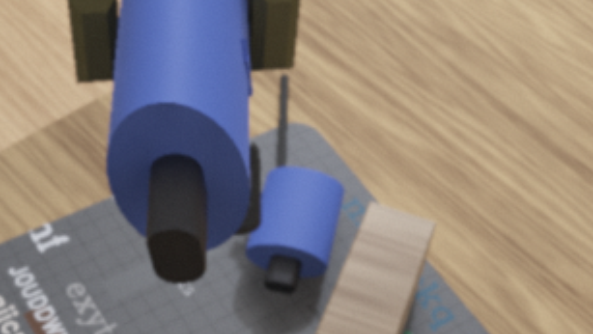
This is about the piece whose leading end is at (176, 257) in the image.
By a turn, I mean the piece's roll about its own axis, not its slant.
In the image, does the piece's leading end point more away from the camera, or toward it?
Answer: toward
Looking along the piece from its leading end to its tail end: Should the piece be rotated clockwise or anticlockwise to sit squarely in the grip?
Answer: clockwise
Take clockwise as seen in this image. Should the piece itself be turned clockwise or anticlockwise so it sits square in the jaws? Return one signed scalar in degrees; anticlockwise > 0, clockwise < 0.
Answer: -8
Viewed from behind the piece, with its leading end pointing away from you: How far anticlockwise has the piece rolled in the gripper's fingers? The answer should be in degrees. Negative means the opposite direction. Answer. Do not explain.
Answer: -8
